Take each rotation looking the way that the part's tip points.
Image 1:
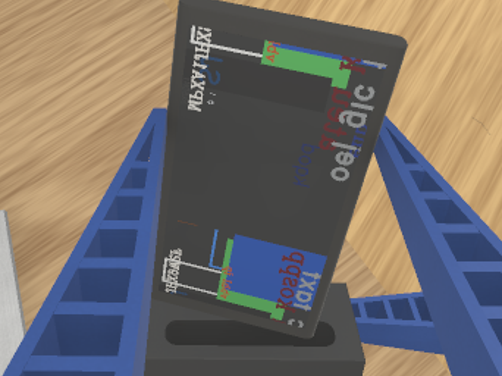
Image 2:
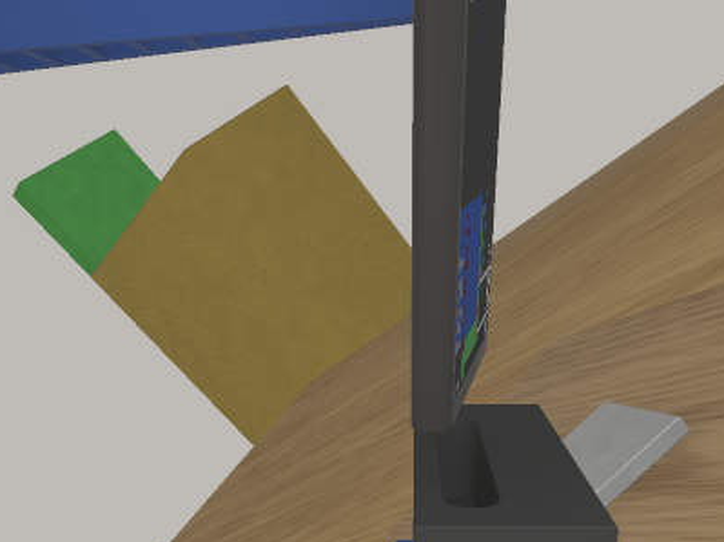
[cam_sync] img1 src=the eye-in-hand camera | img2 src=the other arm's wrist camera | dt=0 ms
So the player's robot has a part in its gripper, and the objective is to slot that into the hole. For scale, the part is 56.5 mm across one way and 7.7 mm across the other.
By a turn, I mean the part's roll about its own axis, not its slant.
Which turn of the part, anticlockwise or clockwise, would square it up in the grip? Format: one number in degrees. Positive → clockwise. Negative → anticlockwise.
-12
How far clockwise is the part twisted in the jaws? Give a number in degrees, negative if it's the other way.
+12
